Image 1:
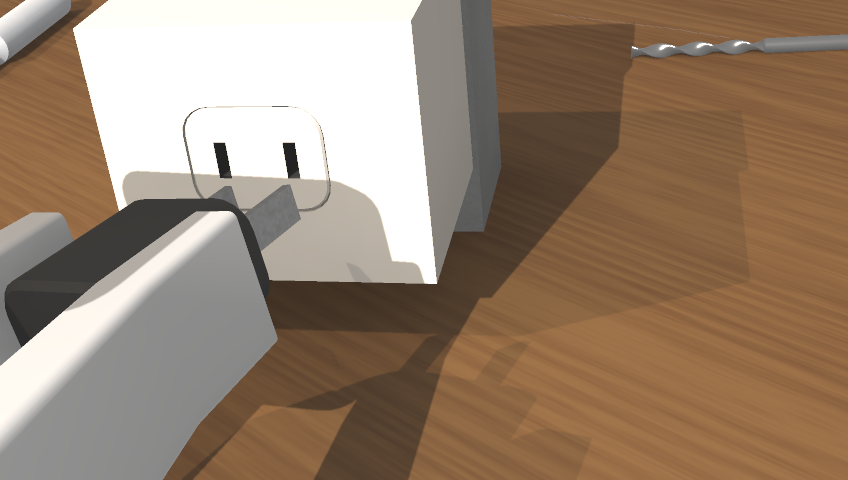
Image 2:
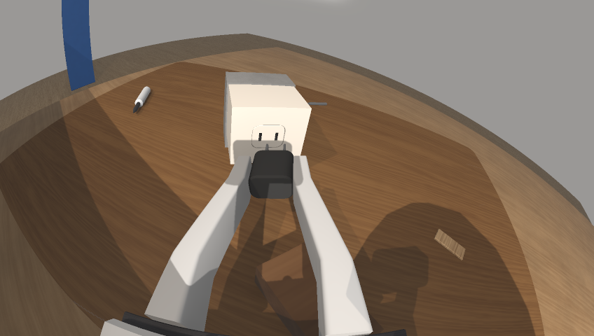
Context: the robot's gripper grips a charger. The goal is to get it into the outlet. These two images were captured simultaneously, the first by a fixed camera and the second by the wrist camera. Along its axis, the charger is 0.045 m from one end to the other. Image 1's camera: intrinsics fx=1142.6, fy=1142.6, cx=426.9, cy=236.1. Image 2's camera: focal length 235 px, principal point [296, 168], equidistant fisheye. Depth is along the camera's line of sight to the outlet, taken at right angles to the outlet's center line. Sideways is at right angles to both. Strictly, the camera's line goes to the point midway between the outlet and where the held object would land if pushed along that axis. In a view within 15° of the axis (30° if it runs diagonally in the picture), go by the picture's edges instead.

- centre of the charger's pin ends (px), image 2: [276, 147]
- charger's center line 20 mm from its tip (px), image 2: [274, 163]
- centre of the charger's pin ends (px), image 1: [263, 201]
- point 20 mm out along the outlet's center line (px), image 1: [219, 216]
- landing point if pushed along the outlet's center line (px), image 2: [273, 139]
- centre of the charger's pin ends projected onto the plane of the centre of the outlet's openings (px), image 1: [281, 173]
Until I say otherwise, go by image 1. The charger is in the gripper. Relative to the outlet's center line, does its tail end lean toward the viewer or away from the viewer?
away
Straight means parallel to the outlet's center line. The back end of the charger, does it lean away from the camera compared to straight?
Yes
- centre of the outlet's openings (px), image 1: [256, 160]
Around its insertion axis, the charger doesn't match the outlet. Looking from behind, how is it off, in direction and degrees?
Counter-clockwise by 10°
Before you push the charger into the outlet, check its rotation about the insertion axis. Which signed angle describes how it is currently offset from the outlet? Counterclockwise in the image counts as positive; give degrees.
+10°
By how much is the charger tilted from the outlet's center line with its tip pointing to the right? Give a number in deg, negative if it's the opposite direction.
15
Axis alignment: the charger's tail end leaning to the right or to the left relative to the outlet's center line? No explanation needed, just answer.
left
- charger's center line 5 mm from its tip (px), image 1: [246, 214]
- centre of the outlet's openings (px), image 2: [268, 136]
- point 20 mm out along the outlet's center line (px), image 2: [274, 152]
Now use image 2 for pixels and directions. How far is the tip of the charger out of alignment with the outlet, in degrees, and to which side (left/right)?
16 degrees, right
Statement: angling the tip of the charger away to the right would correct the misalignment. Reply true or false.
false
